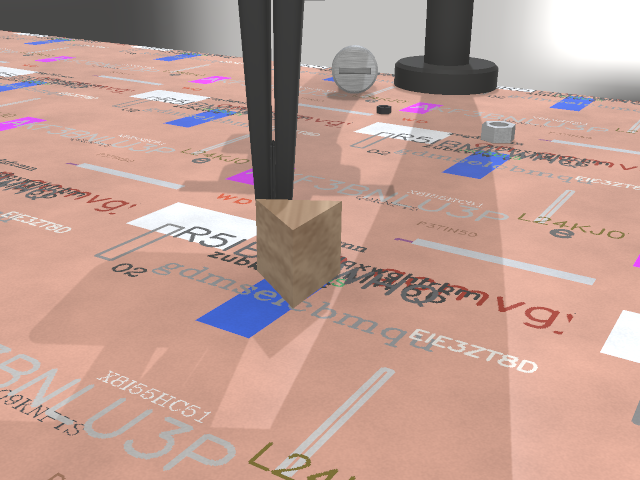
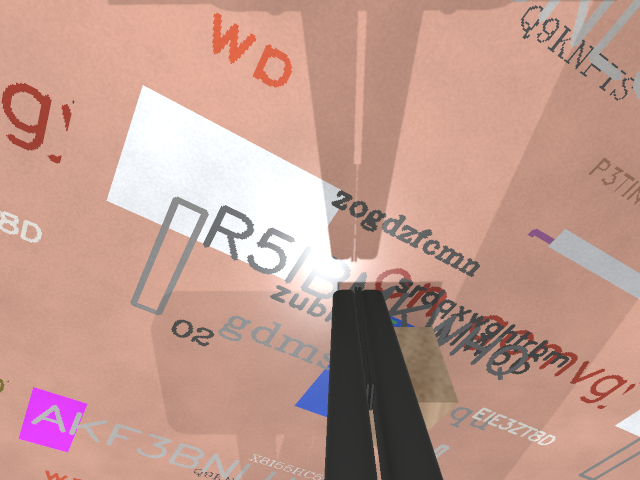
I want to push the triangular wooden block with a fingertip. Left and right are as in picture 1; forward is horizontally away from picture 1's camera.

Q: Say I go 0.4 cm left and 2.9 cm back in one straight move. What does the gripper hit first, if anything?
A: The triangular wooden block
